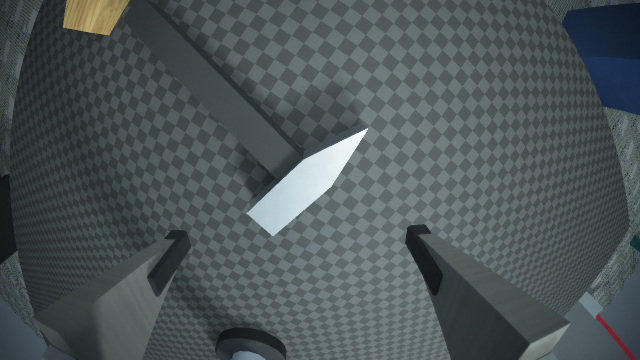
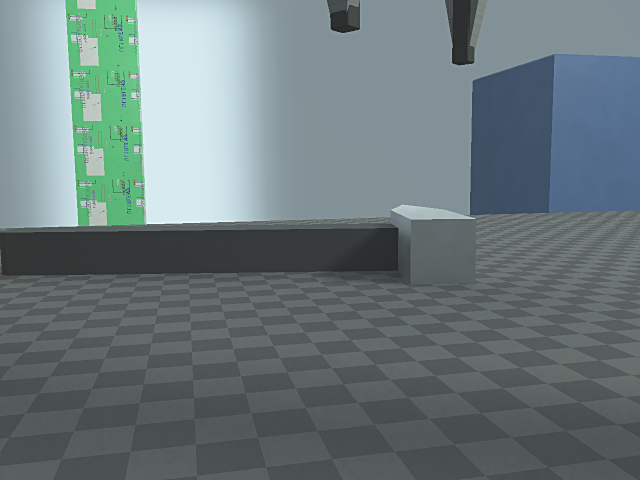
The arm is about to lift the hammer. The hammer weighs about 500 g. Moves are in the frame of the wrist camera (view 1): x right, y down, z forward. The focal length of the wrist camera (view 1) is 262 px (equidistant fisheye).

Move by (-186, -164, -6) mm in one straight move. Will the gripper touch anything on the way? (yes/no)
no

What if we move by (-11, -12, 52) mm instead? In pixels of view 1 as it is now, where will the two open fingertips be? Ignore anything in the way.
(212, 201) and (362, 198)

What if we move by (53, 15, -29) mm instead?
(304, 310) and (537, 272)

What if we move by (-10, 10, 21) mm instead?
(193, 248) and (372, 246)
